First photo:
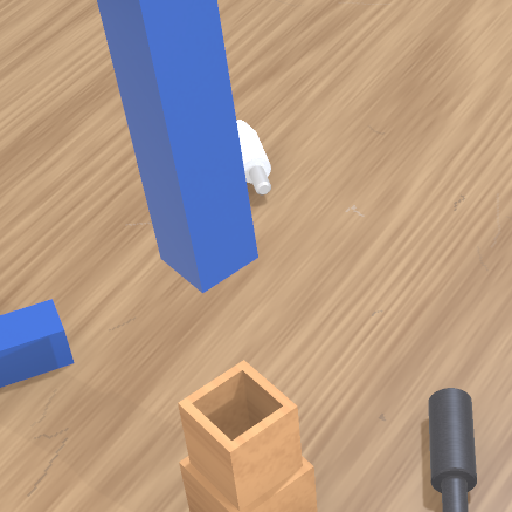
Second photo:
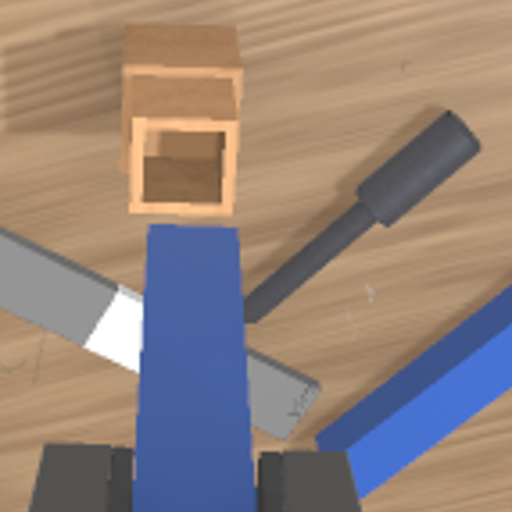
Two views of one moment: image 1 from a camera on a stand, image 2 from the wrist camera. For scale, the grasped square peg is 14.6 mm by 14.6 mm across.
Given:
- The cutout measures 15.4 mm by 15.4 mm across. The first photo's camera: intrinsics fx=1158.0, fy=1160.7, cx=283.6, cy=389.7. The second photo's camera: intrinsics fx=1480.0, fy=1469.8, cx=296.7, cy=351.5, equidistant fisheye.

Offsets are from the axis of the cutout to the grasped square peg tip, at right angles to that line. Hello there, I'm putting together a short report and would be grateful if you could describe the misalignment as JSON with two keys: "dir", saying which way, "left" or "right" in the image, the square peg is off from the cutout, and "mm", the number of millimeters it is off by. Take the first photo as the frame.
{"dir": "left", "mm": 1.3}
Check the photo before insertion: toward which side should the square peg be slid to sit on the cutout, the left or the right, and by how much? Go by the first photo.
The right, 1.3 mm
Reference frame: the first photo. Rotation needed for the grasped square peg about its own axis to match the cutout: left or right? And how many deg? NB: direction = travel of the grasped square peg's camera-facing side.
0°
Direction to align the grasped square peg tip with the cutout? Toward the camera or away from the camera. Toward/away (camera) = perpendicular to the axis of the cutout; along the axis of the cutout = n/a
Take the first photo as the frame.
Toward
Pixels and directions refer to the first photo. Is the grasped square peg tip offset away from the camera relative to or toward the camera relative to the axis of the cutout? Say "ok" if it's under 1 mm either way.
Away
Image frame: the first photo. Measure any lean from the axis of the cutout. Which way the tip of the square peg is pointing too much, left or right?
It points too much to the right.
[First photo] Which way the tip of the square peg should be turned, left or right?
It should be turned to the left.
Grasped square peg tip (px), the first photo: [209, 258]
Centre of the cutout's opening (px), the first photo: [237, 404]
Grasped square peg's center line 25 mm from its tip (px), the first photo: [189, 162]
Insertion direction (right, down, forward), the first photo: [0.06, 0.65, 0.75]
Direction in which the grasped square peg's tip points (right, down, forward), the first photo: [0.10, 0.65, 0.76]
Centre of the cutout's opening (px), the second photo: [183, 167]
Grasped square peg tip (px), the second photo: [191, 265]
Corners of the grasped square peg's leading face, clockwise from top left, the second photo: [148, 223], [238, 227], [233, 305], [145, 302]
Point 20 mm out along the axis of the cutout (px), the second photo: [186, 212]
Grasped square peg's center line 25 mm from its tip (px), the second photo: [191, 340]
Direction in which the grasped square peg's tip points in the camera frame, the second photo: [-0.06, -0.51, 0.86]
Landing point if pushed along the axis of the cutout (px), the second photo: [184, 155]
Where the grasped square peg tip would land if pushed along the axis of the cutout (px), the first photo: [230, 398]
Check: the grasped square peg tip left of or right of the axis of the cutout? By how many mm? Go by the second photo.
Right, 0.3 mm
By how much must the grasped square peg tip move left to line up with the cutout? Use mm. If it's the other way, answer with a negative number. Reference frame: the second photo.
0.3
